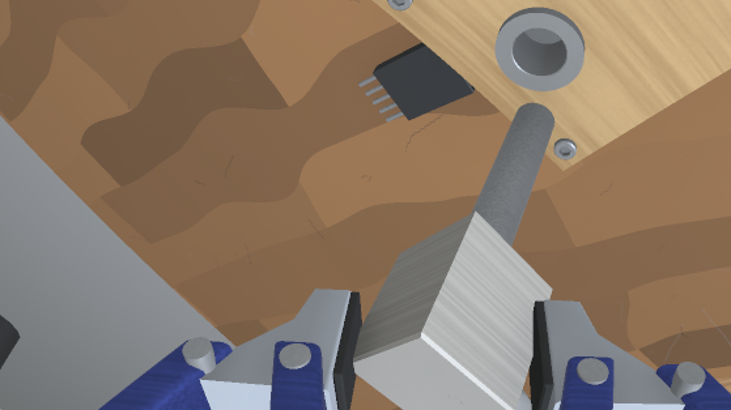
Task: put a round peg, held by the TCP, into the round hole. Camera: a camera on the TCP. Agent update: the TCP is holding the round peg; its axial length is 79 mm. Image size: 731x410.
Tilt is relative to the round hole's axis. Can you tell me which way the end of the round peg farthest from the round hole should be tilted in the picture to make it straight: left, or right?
Right

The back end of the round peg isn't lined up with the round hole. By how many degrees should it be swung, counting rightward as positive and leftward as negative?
+6°

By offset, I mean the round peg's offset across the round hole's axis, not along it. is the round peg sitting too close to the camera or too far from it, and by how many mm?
too far from the camera, 17 mm
